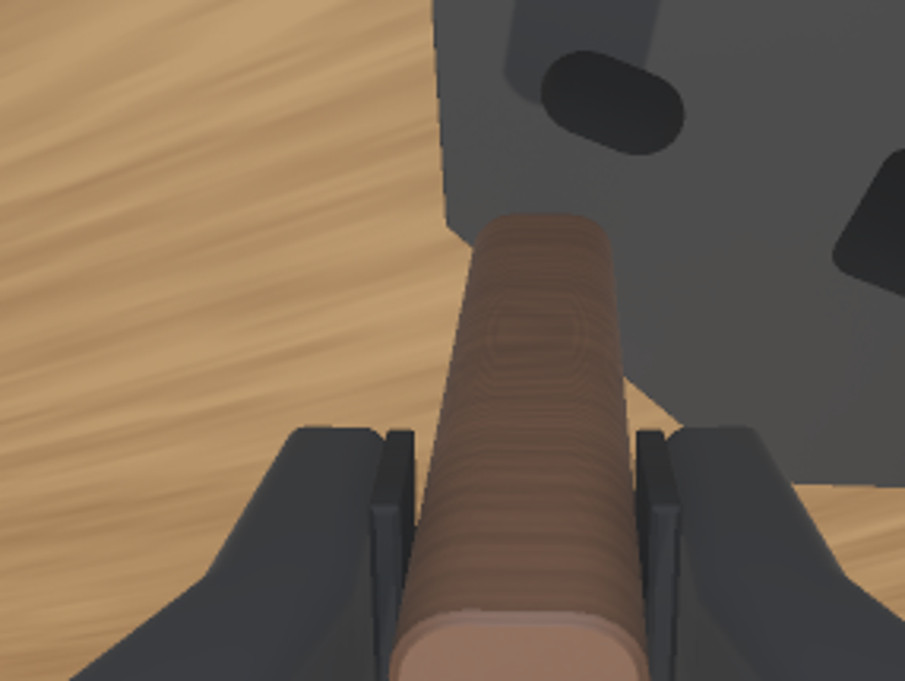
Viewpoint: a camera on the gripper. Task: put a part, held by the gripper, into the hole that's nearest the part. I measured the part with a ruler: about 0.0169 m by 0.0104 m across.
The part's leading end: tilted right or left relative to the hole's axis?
left
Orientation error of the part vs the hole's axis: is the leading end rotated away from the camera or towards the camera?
away
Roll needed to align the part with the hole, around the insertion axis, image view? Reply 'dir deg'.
cw 22
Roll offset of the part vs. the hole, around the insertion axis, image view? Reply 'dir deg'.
ccw 22
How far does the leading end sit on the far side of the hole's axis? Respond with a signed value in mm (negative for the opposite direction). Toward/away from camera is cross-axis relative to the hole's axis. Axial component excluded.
13
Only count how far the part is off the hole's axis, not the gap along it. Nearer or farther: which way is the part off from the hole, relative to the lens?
Farther
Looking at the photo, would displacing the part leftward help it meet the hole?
No
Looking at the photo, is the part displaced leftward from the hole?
Yes
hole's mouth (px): x=612, y=104
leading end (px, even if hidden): x=542, y=253
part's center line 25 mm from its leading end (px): x=538, y=323
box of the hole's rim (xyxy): [541, 50, 684, 155]
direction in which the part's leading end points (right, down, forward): [0.03, -0.20, 0.98]
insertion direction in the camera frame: [0.14, -0.48, 0.87]
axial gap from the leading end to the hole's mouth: 16 mm
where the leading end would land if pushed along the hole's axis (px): x=558, y=183
